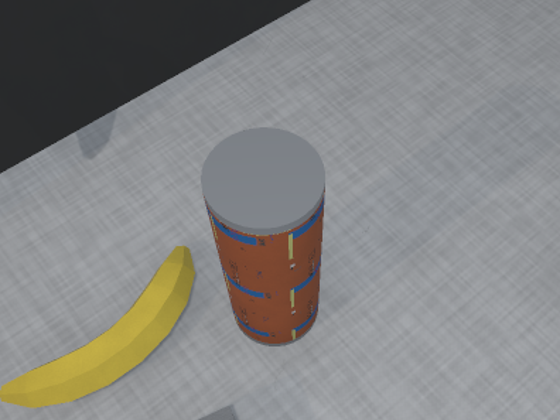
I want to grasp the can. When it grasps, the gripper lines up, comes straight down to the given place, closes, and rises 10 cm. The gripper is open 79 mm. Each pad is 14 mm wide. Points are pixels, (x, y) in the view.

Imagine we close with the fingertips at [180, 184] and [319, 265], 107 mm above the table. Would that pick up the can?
Yes
